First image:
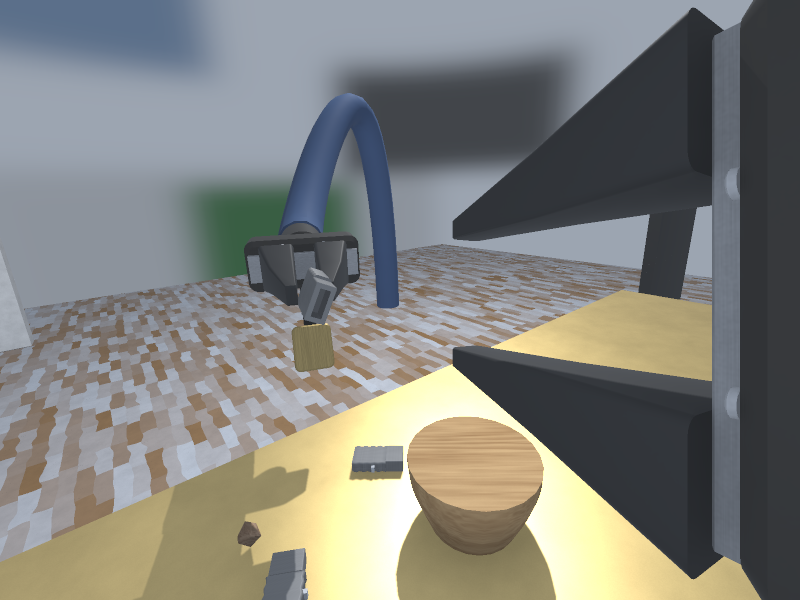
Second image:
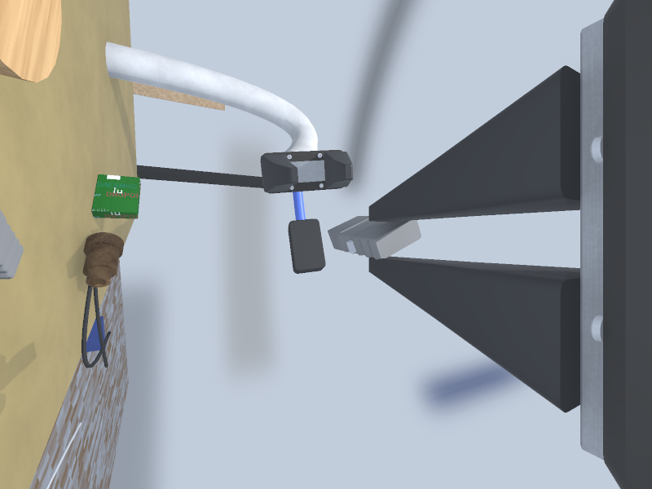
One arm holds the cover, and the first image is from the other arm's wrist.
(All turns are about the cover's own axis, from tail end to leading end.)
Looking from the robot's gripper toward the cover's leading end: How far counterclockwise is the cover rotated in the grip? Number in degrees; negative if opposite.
24.4
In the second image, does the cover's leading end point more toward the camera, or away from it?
away
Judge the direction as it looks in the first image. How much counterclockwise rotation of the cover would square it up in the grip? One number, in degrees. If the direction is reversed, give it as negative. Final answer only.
24.4
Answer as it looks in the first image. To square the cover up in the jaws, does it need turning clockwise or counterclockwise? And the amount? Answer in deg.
24.4° counterclockwise
